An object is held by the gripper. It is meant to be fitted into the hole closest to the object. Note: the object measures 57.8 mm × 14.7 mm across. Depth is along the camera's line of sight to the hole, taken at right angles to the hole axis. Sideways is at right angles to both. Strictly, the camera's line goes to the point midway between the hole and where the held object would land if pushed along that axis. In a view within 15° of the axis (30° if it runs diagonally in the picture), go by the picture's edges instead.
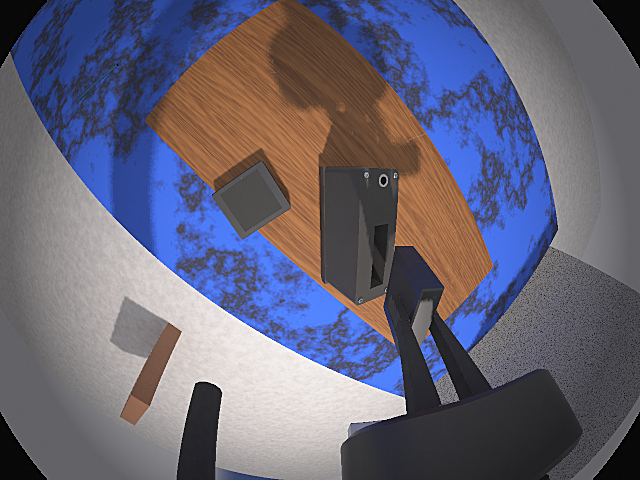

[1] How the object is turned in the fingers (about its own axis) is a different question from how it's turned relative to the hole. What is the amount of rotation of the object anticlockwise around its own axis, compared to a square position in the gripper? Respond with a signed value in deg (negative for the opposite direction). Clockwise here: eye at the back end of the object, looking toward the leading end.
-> 0
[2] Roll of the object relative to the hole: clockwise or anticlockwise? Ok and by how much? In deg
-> 0°
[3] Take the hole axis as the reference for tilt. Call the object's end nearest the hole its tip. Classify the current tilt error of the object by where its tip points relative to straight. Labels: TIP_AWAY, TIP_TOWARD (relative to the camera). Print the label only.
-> TIP_AWAY
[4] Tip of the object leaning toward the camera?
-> No
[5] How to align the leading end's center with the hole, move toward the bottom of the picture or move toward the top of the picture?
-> Up
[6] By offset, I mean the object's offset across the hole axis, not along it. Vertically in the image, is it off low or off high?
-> Low
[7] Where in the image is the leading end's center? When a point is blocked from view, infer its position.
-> (397, 278)
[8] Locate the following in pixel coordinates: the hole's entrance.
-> (379, 257)
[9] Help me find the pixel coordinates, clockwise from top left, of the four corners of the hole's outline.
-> (374, 226), (388, 223), (382, 284), (370, 289)
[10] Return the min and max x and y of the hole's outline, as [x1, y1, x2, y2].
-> [370, 223, 388, 289]
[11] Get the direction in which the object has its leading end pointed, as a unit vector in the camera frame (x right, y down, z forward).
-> [0.00, -0.42, 0.91]
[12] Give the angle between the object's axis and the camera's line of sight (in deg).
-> 39
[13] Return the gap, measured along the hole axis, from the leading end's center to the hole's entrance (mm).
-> 29
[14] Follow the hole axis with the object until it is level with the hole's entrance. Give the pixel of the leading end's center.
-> (373, 265)
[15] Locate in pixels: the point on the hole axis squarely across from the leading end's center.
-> (403, 269)
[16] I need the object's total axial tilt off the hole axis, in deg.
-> 30
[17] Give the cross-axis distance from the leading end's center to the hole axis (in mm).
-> 9
